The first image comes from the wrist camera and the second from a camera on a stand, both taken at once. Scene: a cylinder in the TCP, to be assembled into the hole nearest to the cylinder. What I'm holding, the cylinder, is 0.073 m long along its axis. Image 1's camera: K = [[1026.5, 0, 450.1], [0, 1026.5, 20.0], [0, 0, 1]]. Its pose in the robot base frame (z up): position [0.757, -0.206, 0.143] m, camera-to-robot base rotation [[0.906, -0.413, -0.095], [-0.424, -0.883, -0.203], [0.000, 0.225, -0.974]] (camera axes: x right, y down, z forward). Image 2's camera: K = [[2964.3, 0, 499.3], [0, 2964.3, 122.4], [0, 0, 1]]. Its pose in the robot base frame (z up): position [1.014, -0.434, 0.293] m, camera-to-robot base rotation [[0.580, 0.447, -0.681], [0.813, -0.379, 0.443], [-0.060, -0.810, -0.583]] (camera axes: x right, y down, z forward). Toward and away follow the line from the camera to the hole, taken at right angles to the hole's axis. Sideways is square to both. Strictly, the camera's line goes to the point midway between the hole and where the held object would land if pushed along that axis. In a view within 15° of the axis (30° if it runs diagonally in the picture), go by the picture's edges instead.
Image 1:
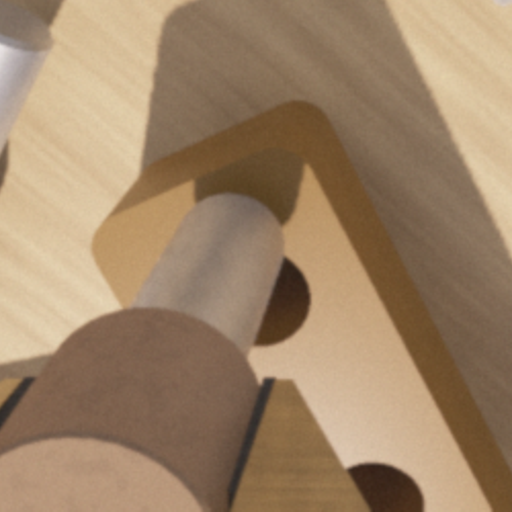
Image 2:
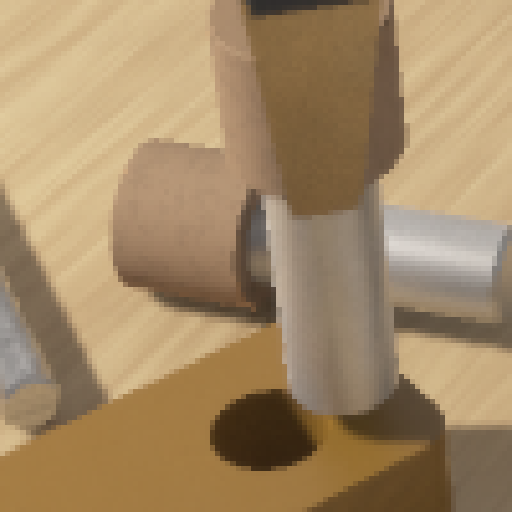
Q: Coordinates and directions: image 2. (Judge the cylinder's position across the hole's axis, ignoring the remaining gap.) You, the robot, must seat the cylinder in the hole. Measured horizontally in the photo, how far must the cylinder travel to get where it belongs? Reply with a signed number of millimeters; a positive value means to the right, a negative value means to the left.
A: -13 mm
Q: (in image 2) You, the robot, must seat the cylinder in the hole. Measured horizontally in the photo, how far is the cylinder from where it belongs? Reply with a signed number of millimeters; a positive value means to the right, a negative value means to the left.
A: +13 mm
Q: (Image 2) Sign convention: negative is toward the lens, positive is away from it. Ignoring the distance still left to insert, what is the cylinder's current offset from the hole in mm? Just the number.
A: 3
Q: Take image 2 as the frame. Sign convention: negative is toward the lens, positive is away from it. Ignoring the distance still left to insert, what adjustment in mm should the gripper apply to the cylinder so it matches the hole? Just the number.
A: -3
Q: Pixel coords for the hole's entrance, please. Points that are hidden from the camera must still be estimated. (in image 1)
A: (256, 297)
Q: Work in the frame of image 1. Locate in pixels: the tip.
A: (232, 241)
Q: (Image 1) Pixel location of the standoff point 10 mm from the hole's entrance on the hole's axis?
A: (245, 327)
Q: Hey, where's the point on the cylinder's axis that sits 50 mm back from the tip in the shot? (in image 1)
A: (147, 418)
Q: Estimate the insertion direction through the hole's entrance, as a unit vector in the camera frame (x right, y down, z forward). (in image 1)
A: [0.00, -0.22, 0.97]
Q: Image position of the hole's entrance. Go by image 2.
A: (269, 429)
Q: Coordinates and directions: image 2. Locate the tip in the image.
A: (344, 383)
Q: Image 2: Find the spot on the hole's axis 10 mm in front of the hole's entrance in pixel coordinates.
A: (262, 382)
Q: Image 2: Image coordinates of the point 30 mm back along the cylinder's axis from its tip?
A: (327, 237)
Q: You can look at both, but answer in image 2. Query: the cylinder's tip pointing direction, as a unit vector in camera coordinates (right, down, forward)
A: [0.06, 0.81, 0.58]
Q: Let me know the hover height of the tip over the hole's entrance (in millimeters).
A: 5 mm
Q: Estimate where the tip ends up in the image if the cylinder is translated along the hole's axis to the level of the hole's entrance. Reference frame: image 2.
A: (347, 405)
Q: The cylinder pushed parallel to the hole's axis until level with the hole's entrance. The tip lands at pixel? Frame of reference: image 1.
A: (238, 229)
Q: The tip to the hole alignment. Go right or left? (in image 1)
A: Right
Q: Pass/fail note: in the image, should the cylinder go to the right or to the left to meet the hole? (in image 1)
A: To the right
